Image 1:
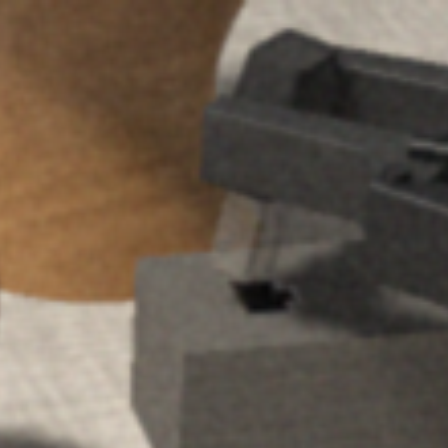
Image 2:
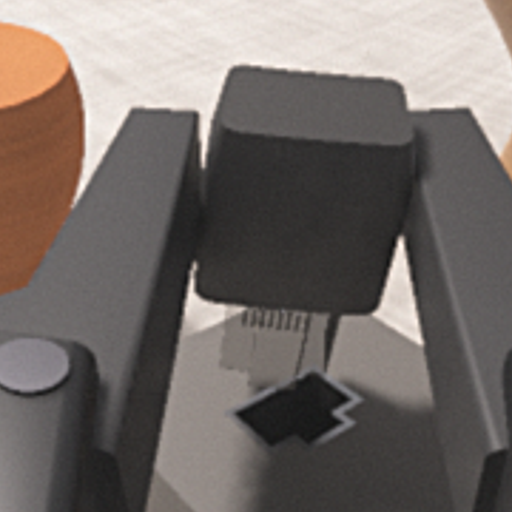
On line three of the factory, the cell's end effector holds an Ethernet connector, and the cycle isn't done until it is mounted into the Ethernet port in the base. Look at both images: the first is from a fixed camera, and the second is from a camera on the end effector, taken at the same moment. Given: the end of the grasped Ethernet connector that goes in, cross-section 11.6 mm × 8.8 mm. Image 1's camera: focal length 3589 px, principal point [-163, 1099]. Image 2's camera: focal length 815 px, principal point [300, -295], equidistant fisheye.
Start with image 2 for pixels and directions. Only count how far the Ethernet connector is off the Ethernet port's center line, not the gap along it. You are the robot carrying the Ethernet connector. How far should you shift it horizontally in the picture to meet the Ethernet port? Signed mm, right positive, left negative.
+2.3 mm

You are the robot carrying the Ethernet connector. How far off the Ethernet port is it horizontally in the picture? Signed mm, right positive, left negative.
-2.3 mm

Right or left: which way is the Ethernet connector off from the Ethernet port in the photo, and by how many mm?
Left, 2.3 mm

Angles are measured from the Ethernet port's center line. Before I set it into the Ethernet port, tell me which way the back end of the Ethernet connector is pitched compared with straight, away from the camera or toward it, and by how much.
Toward the camera by 8°

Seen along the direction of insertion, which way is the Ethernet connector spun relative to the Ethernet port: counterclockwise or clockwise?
It's spun clockwise.

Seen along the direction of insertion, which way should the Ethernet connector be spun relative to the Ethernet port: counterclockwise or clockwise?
It should be spun counterclockwise.

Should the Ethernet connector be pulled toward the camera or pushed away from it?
pulled

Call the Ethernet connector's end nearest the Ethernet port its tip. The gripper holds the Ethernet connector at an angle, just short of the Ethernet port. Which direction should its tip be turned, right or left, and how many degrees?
Right, 6 degrees

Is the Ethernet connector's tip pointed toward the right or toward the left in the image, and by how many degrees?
Toward the left, 6°
